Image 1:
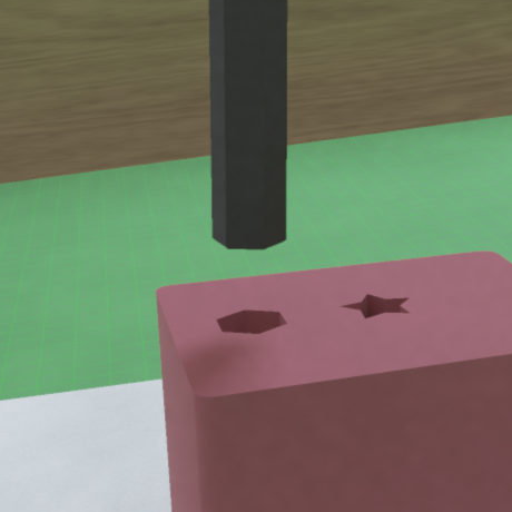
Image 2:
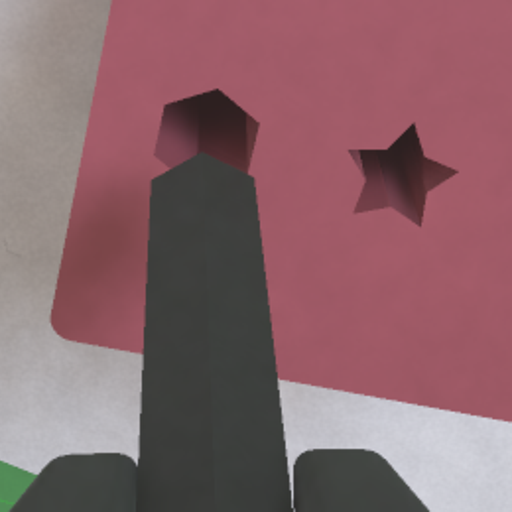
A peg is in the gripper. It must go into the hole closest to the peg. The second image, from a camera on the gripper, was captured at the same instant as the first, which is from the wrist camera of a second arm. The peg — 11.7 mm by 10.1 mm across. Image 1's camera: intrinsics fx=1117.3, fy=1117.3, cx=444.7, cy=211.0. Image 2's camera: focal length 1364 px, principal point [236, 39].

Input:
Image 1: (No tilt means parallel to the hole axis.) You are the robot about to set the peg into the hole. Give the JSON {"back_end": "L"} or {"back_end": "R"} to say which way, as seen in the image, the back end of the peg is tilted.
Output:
{"back_end": "R"}
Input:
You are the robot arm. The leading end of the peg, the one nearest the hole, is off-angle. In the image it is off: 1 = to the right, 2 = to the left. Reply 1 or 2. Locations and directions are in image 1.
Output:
2
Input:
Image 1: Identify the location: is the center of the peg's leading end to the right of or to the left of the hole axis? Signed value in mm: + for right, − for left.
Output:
0.3
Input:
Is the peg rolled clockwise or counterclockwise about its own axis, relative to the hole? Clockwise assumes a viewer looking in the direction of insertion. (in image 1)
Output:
counterclockwise
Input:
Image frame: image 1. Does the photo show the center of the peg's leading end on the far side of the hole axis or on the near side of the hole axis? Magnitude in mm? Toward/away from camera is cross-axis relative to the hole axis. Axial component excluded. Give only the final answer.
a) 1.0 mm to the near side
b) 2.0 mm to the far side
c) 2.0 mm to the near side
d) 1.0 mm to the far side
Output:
a
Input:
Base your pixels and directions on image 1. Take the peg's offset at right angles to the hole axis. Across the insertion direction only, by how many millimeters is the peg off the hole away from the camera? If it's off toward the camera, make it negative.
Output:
-1.0 mm
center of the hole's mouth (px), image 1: [251, 321]
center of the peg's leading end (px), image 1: [249, 240]
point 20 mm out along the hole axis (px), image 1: [245, 201]
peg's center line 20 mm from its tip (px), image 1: [248, 116]
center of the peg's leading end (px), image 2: [203, 203]
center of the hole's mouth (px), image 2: [206, 139]
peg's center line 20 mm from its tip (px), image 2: [206, 311]
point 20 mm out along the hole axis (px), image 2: [202, 222]
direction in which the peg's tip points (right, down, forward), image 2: [-0.04, -0.34, 0.94]
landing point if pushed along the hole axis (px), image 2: [205, 148]
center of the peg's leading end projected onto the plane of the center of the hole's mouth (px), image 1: [253, 323]
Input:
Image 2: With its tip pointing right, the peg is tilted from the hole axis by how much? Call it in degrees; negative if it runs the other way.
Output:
-2
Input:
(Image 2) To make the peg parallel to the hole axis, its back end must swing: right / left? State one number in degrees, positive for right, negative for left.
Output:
-2
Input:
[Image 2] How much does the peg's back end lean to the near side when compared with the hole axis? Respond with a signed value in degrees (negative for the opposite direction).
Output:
-1
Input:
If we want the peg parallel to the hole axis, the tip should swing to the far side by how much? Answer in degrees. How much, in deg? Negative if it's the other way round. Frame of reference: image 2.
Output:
1
